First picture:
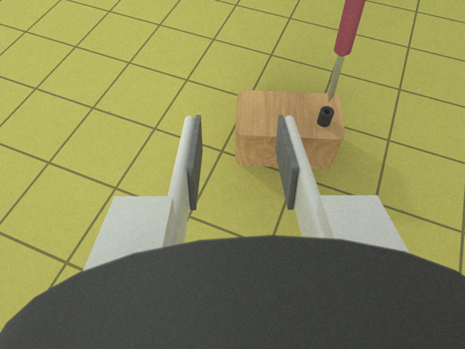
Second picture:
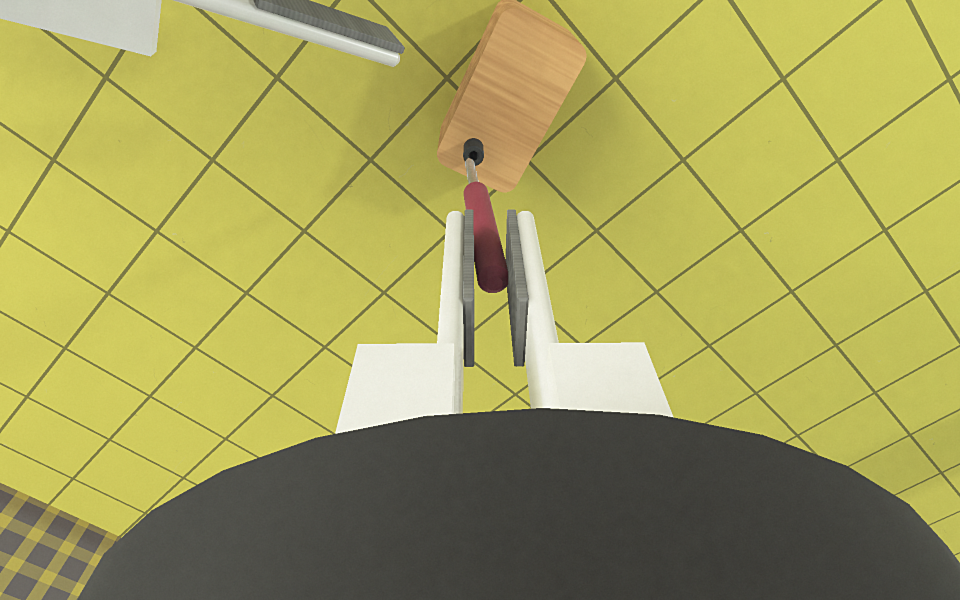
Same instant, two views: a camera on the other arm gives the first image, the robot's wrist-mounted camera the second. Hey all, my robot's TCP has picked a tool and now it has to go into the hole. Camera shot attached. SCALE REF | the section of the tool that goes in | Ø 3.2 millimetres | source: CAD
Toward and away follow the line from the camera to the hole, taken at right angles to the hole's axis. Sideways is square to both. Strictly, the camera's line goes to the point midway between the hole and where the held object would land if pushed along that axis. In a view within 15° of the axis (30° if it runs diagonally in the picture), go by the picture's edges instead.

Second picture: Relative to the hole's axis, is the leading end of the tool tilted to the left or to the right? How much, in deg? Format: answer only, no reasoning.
4.3 degrees left

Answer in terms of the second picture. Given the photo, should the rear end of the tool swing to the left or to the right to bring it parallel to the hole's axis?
left

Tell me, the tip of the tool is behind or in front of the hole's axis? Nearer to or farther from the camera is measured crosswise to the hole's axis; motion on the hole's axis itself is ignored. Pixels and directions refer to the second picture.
in front

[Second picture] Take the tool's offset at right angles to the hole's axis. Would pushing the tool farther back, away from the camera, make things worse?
No
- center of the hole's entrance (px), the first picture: [327, 110]
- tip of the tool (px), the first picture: [328, 102]
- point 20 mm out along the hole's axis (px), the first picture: [336, 83]
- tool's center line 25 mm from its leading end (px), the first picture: [339, 60]
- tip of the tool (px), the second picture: [468, 158]
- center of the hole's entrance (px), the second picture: [473, 156]
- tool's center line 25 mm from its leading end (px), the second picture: [474, 186]
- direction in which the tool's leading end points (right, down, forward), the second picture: [-0.09, -0.55, 0.83]
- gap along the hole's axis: 9.5 mm
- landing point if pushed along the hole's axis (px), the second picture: [468, 149]
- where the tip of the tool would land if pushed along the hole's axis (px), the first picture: [324, 114]
